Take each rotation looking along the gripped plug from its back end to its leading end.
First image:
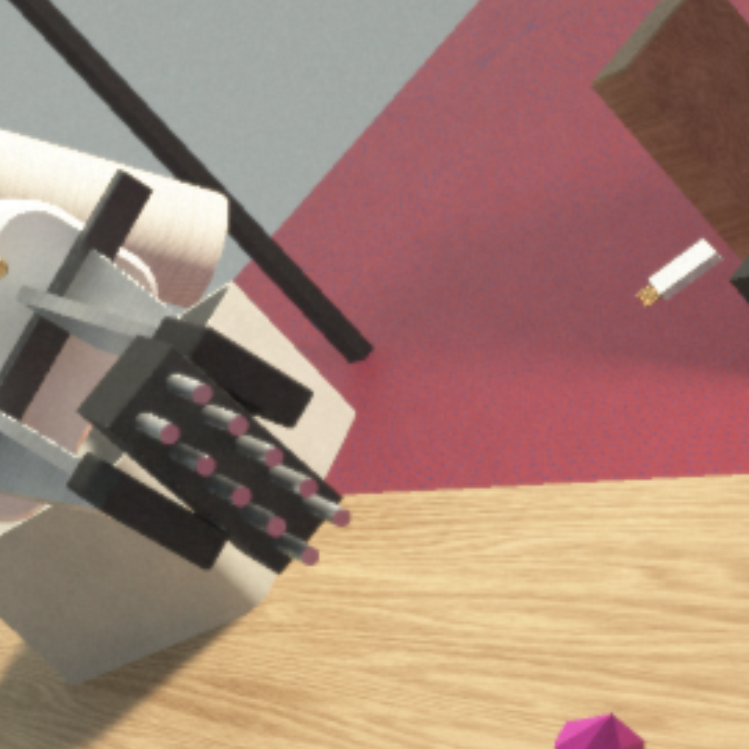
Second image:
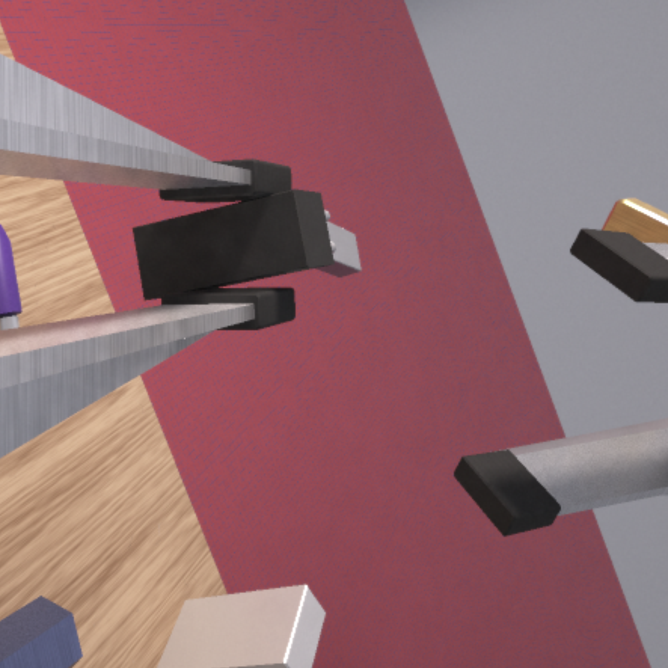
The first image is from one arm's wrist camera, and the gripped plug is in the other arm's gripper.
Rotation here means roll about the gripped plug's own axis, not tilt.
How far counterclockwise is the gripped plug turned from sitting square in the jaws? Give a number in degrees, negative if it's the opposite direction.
10
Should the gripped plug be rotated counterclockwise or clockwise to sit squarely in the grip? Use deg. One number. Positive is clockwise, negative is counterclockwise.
10
